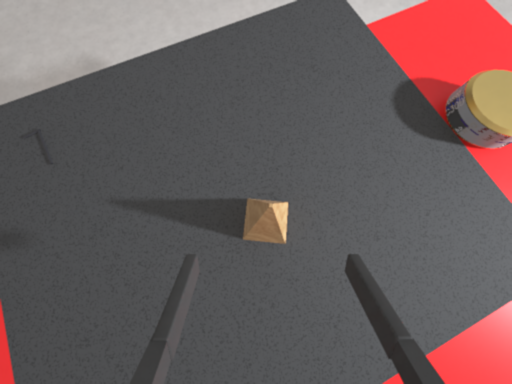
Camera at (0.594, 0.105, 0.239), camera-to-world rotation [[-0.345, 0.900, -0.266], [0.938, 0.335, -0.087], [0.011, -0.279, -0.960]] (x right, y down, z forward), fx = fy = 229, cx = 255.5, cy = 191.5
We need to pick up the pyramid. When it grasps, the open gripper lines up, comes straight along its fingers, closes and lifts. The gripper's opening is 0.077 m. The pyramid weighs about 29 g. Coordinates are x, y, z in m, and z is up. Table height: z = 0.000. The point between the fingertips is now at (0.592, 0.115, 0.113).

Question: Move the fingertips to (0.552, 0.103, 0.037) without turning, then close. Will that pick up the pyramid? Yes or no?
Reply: Yes

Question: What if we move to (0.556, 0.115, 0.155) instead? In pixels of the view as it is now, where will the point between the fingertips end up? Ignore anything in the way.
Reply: (311, 174)

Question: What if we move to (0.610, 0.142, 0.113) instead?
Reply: (313, 318)

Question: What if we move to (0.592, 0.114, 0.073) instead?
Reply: (266, 261)

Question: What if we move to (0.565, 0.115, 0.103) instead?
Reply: (286, 217)

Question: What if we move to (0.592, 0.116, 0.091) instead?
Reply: (270, 262)

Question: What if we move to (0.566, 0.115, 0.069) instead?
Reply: (279, 227)

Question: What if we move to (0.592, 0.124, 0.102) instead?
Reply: (286, 268)

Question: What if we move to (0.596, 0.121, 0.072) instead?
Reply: (274, 269)
